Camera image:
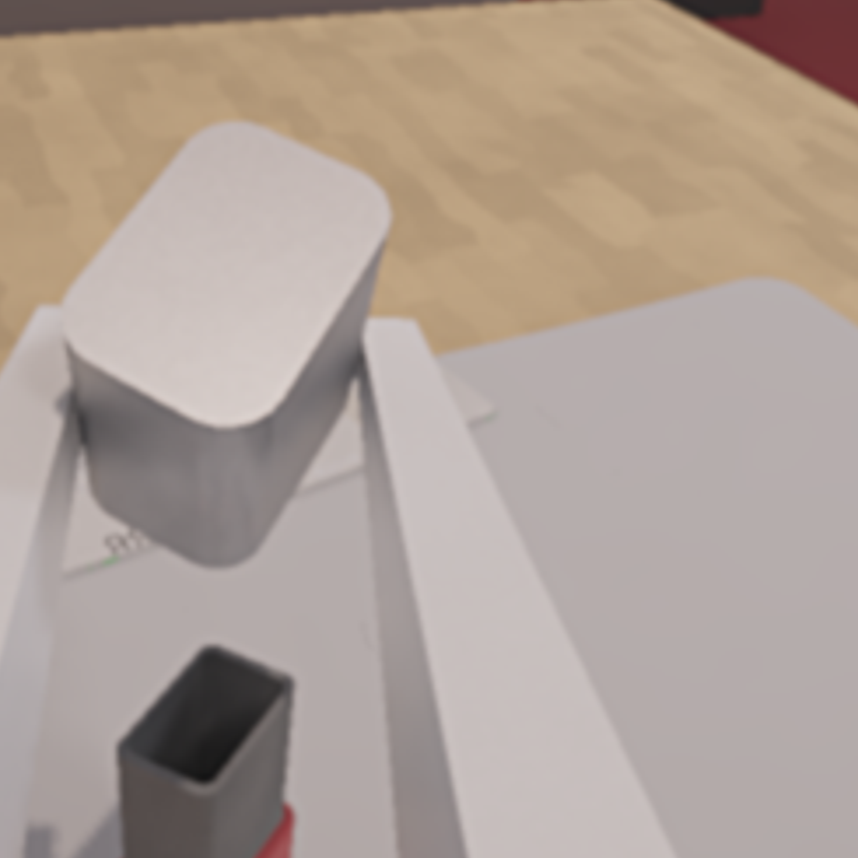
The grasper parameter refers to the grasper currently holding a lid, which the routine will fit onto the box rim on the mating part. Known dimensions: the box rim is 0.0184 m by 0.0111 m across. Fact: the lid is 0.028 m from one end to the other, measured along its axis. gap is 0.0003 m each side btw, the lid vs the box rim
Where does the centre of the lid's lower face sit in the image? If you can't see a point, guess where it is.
[222, 435]
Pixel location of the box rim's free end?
[208, 715]
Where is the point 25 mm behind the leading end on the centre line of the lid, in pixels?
[230, 282]
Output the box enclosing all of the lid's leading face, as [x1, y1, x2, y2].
[68, 299, 365, 588]
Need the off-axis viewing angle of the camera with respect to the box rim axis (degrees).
39°
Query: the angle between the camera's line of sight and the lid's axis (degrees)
26°
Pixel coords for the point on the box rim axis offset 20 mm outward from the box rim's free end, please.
[211, 577]
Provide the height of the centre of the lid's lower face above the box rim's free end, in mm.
31.6 mm
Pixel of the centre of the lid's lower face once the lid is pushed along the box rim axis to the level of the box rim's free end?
[215, 670]
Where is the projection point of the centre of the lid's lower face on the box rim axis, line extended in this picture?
[213, 480]
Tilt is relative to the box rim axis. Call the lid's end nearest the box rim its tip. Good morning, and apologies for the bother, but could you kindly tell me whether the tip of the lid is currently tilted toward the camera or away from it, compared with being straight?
Away
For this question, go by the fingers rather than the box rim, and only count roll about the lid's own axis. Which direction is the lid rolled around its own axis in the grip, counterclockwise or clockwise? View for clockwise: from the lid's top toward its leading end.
Clockwise
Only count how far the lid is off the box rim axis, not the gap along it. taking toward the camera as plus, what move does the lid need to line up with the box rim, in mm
+6.3 mm
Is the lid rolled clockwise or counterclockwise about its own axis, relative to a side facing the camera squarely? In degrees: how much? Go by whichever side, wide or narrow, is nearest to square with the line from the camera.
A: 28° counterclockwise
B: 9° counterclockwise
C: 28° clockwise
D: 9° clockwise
C
